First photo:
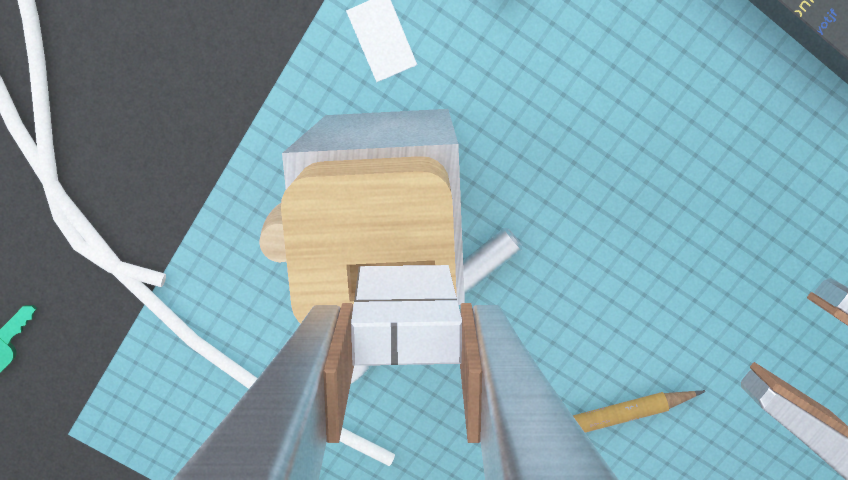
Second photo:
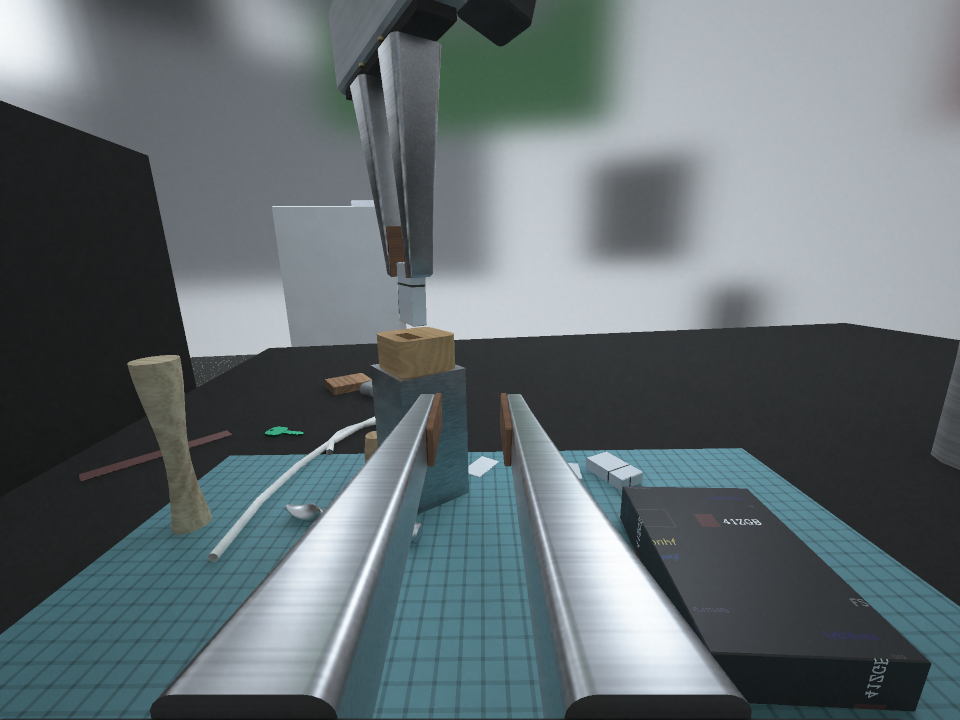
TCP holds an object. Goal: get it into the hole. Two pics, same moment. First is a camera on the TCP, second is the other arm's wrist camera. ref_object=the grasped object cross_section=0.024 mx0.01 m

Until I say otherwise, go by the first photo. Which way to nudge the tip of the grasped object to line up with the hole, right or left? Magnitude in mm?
3 mm left

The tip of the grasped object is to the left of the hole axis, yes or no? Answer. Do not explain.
No

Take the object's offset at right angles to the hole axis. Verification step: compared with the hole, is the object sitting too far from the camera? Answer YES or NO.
NO

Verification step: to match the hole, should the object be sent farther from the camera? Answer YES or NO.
YES

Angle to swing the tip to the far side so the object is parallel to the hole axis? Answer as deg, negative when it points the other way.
0

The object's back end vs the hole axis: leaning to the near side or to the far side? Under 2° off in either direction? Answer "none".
none

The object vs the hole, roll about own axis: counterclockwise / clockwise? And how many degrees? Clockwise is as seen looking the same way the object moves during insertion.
3° clockwise

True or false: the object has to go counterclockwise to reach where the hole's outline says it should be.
True.
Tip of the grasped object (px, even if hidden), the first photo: [403, 282]
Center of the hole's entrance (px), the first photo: [391, 281]
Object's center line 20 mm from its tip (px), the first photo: [405, 309]
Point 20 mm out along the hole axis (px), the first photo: [388, 306]
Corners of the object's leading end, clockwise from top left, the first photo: [361, 267], [445, 266], [445, 297], [361, 298]
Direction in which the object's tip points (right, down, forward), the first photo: [-0.04, -0.27, 0.96]
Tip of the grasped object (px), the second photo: [412, 323]
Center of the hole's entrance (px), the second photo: [408, 336]
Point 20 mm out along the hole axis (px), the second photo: [406, 308]
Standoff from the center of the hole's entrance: 9 mm
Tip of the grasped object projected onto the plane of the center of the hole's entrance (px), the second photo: [413, 336]
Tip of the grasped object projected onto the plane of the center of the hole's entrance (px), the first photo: [404, 271]

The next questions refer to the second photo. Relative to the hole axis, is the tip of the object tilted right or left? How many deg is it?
1° left

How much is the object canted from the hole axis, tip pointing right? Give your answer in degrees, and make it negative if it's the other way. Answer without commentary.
-1
